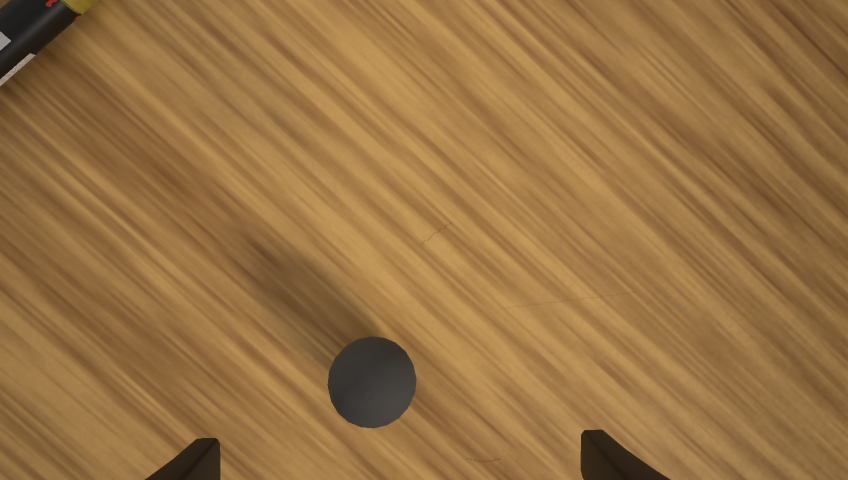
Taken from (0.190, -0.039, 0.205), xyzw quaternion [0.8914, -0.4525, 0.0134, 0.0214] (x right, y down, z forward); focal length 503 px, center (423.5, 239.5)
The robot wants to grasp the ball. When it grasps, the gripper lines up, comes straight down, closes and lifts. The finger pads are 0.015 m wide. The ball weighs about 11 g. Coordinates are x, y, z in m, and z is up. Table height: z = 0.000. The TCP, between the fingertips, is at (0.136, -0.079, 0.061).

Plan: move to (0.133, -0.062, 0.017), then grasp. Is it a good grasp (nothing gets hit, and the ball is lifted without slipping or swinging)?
Yes.

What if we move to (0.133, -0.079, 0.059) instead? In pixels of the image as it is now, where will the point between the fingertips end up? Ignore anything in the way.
(395, 463)

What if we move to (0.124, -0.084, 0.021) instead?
(395, 442)

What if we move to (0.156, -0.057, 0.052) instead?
(385, 350)
